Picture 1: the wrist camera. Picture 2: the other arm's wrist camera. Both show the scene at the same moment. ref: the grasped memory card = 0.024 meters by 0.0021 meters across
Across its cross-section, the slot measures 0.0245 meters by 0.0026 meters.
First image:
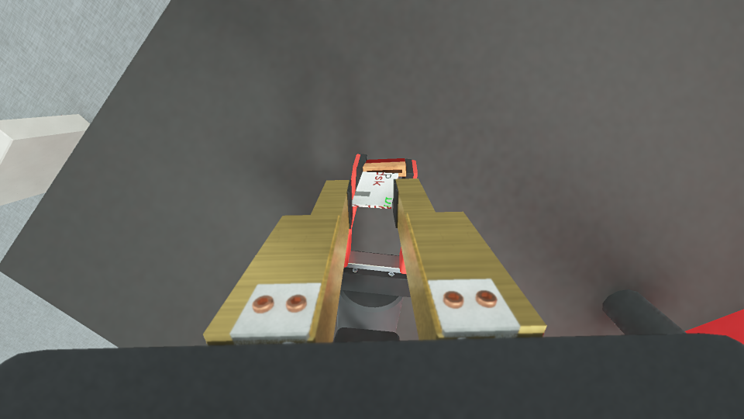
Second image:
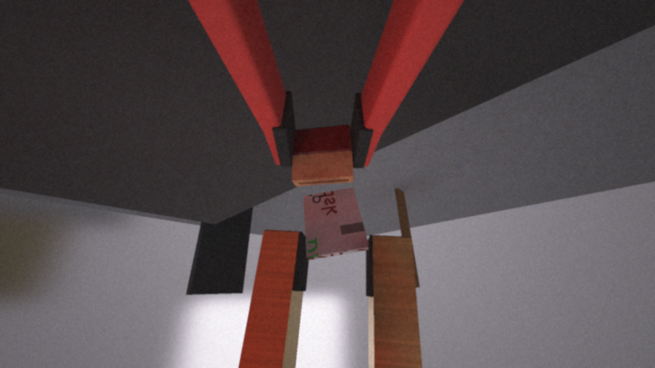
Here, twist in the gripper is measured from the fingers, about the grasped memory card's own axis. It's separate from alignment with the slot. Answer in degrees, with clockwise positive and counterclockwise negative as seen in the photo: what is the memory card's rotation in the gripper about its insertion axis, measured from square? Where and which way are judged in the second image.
-4.4°
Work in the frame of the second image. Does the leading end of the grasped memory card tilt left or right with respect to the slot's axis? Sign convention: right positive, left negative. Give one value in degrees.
-5.1
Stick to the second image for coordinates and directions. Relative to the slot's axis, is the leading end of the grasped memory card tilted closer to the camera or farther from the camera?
Farther
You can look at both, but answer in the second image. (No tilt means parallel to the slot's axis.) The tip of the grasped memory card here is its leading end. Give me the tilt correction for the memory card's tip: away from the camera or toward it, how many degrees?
Toward the camera, 24.0°
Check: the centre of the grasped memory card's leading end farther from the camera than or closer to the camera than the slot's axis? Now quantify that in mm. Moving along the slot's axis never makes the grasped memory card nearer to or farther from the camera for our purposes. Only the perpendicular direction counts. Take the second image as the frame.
Closer, 0.1 mm
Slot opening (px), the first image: [384, 171]
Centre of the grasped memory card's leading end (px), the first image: [380, 173]
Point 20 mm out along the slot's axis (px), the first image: [382, 179]
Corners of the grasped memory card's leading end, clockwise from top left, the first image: [362, 171], [398, 173], [398, 175], [363, 174]
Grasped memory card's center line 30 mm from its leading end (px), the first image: [371, 204]
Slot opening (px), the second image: [323, 181]
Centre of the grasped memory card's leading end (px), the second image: [328, 192]
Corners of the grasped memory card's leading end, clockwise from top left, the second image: [303, 195], [353, 187], [353, 190], [304, 198]
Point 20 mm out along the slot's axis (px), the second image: [324, 222]
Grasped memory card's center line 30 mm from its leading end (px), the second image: [337, 249]
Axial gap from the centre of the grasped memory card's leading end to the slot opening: 5.8 mm
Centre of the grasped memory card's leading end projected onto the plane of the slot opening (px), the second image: [328, 181]
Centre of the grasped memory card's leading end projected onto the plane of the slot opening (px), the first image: [381, 171]
